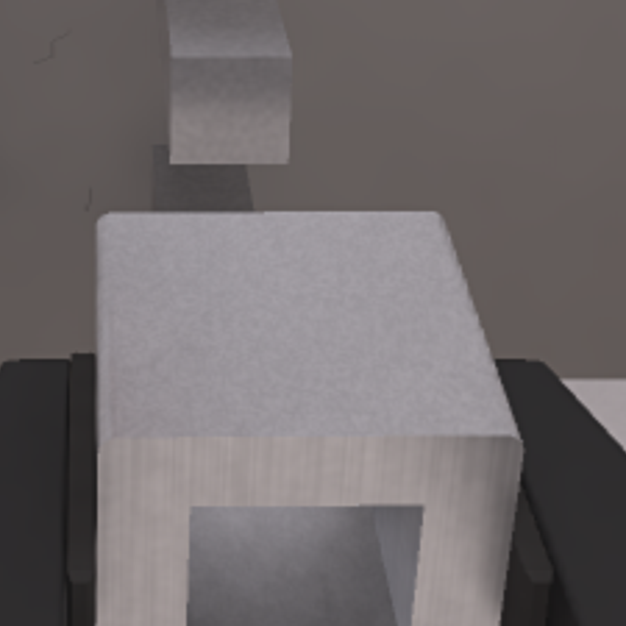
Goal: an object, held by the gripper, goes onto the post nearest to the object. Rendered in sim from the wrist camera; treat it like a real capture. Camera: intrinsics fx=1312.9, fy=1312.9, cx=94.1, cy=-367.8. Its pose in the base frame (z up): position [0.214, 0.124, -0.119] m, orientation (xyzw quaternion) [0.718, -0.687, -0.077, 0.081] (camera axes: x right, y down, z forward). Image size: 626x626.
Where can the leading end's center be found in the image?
[263, 344]
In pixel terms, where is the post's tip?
[230, 111]
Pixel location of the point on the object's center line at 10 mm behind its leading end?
[285, 486]
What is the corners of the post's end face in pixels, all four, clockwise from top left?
[171, 57], [292, 57], [288, 164], [170, 164]
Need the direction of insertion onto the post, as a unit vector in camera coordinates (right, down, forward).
[0.00, -0.22, 0.97]
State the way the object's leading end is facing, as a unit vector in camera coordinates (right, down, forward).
[-0.01, -0.32, 0.95]
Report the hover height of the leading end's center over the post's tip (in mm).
22.6
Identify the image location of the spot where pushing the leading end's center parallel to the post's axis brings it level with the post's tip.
[228, 138]
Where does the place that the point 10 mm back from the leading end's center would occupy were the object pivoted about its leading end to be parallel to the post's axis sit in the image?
[284, 472]
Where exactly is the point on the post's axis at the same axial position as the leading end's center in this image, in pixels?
[265, 311]
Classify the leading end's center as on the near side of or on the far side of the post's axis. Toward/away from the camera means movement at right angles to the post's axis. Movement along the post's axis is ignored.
Far side
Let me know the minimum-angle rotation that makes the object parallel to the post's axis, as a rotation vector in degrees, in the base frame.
[-1, 6, 0]
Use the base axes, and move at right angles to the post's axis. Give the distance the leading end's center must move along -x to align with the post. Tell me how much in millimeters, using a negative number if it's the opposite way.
-2.5
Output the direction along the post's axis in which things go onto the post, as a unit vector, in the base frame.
[0.00, 0.00, -1.00]
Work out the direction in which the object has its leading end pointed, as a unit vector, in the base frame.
[0.10, 0.01, -0.99]
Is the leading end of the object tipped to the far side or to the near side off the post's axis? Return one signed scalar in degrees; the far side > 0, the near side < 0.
-6
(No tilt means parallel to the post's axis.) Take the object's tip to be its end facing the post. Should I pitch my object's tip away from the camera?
Yes.
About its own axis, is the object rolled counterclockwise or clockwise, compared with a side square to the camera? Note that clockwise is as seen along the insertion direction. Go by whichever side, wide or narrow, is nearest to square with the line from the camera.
Clockwise
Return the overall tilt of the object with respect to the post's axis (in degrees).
6
